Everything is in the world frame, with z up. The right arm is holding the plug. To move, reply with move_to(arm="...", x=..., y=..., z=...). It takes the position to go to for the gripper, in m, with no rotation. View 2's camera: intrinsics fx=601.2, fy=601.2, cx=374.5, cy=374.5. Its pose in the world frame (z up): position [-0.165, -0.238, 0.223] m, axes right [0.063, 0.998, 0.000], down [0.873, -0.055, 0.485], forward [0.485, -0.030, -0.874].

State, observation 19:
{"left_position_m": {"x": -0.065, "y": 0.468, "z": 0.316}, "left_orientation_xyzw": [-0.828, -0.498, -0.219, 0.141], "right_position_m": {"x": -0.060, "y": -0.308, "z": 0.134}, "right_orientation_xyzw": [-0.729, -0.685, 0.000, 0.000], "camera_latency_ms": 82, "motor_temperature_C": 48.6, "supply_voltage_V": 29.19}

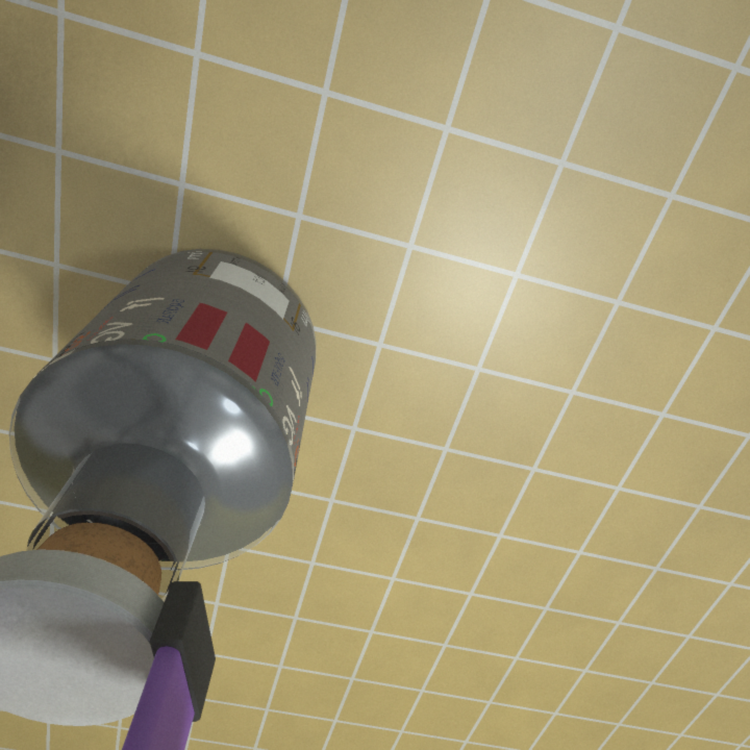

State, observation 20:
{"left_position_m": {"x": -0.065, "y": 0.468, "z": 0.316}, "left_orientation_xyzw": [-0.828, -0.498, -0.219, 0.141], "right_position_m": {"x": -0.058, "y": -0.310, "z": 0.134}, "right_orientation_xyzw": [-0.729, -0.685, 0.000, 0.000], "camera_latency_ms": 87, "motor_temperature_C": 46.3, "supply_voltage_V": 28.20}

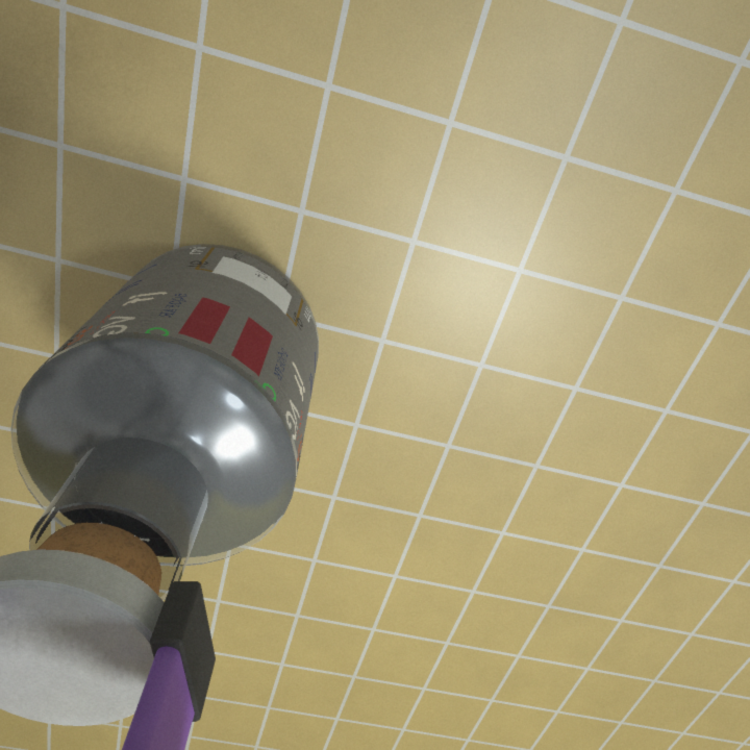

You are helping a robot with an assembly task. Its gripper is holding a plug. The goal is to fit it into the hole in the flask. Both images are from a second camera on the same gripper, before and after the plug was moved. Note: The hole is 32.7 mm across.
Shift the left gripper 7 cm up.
move_to(arm="left", x=-0.065, y=0.468, z=0.386)
